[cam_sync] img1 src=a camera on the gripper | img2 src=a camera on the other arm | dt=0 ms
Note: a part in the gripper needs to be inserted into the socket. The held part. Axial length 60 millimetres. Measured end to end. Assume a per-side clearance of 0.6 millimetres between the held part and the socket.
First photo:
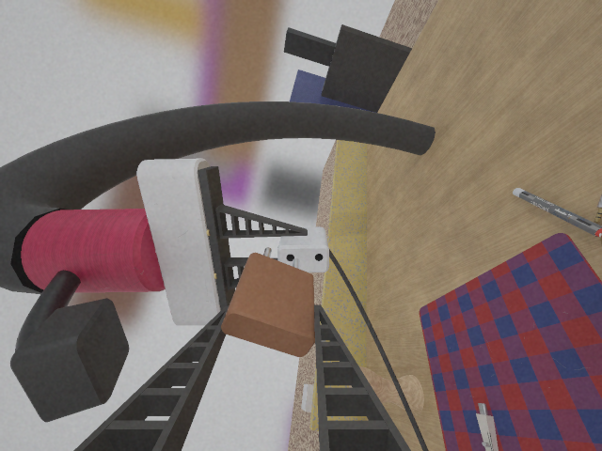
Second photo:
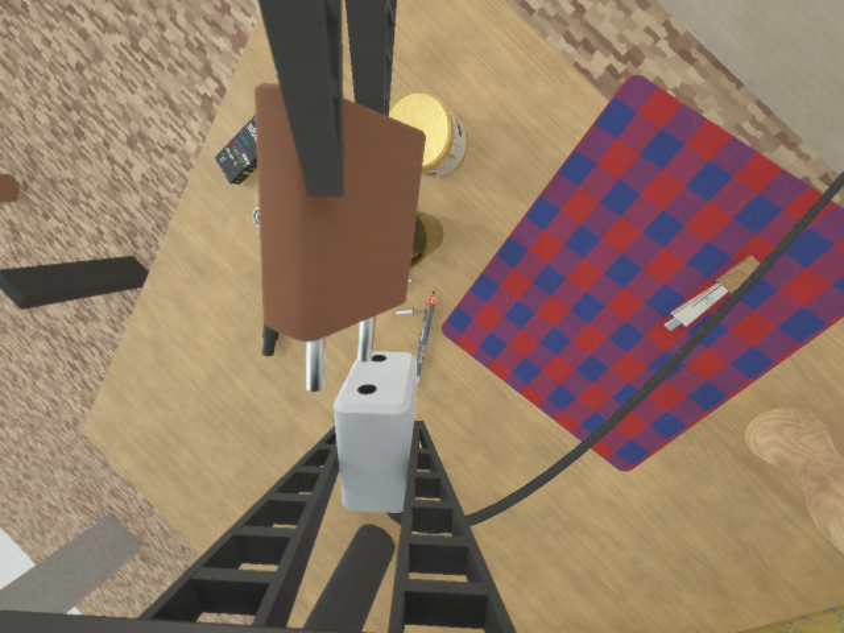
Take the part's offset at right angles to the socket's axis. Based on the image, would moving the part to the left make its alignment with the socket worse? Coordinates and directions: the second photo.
Yes
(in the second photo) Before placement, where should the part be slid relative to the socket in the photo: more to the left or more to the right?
It should be slid more to the right.
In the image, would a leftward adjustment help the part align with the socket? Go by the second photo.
No
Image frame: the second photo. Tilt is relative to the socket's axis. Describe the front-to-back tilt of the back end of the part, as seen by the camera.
Leaning toward the camera
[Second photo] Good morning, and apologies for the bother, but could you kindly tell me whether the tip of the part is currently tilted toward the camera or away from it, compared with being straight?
Away
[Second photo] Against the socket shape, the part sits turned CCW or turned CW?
CW
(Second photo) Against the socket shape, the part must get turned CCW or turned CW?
CCW
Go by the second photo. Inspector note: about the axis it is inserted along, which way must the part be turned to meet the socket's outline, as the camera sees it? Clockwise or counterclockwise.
counterclockwise
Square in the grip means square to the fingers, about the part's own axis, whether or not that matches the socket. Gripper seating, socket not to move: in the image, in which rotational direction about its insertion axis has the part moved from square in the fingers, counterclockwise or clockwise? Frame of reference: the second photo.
Clockwise
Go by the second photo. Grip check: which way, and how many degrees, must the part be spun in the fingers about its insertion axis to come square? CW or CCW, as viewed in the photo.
CCW 26°
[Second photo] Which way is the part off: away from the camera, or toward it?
toward
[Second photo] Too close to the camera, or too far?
Too close.
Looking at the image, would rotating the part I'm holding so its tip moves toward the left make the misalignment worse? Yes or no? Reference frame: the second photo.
Yes
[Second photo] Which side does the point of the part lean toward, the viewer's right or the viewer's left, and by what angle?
The viewer's left, 7°
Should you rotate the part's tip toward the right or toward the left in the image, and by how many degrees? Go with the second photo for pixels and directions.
Toward the right, 7°
